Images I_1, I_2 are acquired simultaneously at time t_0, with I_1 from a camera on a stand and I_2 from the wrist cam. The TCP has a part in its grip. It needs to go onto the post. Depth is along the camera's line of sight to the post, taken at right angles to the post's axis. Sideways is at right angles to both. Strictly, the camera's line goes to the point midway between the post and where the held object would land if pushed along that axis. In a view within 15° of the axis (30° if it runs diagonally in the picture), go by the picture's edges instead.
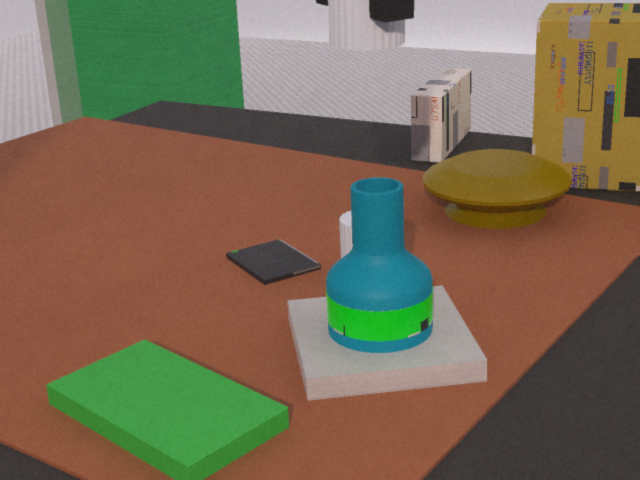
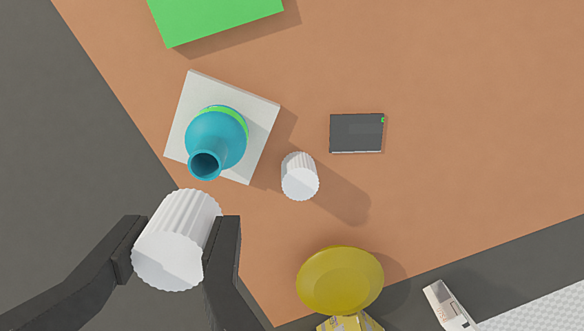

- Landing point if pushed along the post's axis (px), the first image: [370, 182]
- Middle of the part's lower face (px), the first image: [366, 42]
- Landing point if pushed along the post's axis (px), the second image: [212, 165]
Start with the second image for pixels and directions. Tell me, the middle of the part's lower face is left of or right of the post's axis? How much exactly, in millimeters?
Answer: 3 mm right
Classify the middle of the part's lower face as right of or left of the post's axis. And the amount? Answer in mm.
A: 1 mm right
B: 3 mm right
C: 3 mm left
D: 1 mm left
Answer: B
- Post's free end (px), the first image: [376, 185]
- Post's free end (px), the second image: [204, 165]
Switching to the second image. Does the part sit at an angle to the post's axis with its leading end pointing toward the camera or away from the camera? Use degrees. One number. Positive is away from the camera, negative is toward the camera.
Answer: -1
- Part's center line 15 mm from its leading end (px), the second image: [178, 242]
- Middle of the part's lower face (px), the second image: [191, 215]
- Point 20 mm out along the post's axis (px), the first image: [375, 119]
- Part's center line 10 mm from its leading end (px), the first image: [366, 6]
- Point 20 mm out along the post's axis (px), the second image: [195, 186]
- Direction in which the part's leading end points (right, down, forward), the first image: [0.03, 0.92, 0.40]
